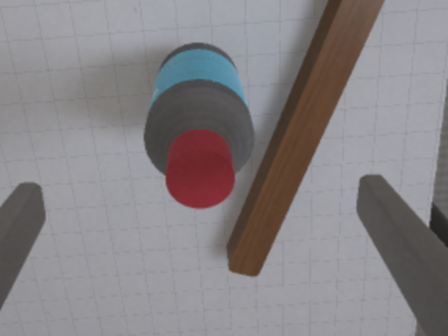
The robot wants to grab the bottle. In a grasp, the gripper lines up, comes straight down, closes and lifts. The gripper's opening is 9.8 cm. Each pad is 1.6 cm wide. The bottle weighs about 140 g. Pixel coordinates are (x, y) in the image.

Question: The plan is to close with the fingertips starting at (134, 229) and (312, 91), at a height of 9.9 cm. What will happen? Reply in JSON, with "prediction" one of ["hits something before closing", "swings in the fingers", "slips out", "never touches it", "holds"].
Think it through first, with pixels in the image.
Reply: Way in: clear.
The fingers overlap it by 0.8 cm from their tips.
Width at the pads: 2.8 cm
Once gripped, the pads press on it head-on.
Weight: about 140 g
Center of mass: (198, 111), 0.3 cm horizontally from the middle of where it's gripped
The pads can hold that.
Answer: {"prediction": "holds"}
